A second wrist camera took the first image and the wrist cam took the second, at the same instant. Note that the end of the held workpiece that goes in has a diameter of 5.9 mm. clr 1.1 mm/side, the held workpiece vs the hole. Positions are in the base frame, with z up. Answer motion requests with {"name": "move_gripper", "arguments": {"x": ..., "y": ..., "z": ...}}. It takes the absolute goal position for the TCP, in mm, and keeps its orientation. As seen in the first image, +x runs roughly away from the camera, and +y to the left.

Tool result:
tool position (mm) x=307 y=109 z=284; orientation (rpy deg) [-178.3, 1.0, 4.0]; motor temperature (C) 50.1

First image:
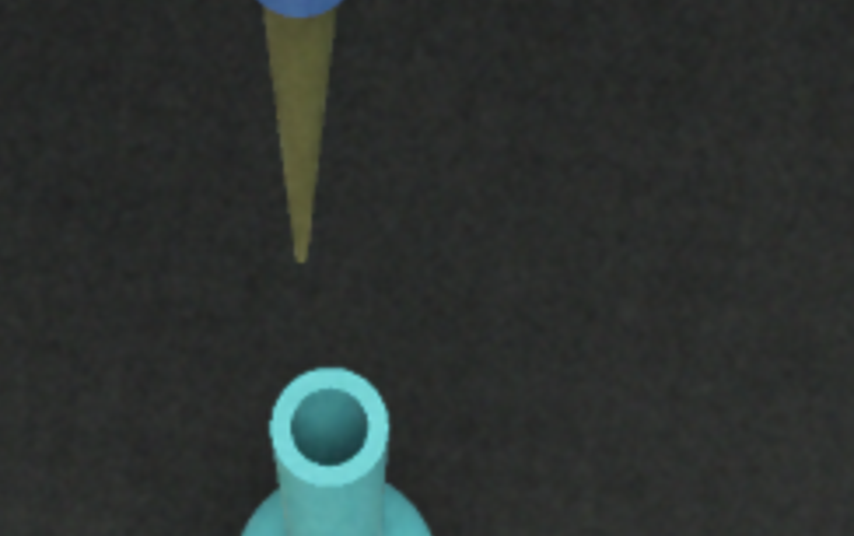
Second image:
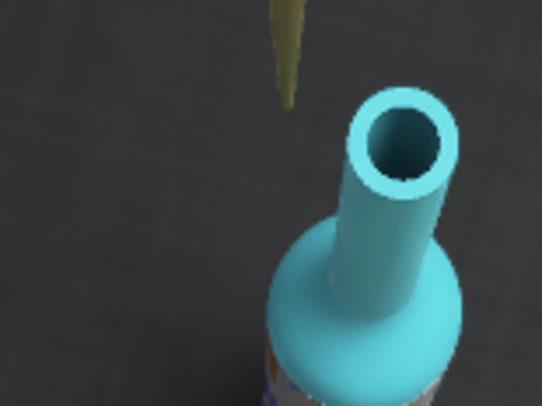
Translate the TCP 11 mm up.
{"name": "move_gripper", "arguments": {"x": 307, "y": 109, "z": 295}}
